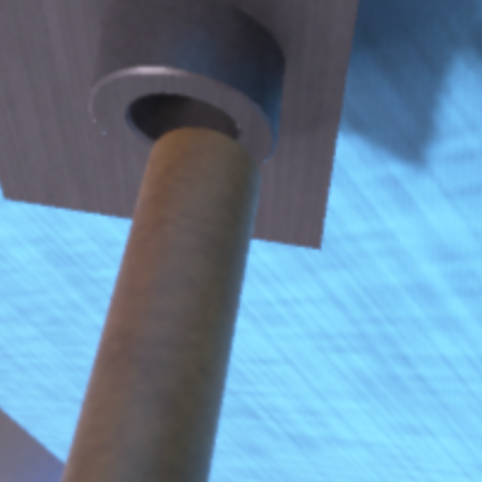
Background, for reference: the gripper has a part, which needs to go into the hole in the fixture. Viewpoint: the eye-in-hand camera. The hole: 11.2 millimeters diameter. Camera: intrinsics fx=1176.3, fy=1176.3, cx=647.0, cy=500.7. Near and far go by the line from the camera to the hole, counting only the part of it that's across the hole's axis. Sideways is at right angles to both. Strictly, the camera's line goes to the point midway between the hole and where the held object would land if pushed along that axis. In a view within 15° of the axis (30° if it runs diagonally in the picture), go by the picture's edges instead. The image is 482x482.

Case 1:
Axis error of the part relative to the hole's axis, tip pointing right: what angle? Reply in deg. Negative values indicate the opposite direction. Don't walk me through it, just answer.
3
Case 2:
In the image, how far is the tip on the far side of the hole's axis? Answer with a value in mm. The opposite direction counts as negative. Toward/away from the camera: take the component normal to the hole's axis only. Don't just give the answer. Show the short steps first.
Tip at (207, 163), hole at (184, 128)
Gap along the axis ≈ 7.4 mm
Pushed straight in, it lands at (215, 103)
Its miss has a component of 31.6 px closer to the camera
Scale that way ≈ 5.28 px/mm
Offset = 31.6 / 5.28 = 6.0 mm
Final answer: -6.0
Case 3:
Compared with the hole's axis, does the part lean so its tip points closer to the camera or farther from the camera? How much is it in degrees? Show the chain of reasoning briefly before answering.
If it were straight, the part would be seen about 58° from end-on
It's seen about 38° from end-on
Its back end leans 58 - 38 = 20° closer to the camera, so its tip points farther from the camera
Final answer: farther, 20 degrees
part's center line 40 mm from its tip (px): (142, 459)
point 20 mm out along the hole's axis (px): (161, 292)
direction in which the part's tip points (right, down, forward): [-0.09, -0.79, 0.60]
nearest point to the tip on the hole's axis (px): (176, 187)
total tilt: 20 degrees
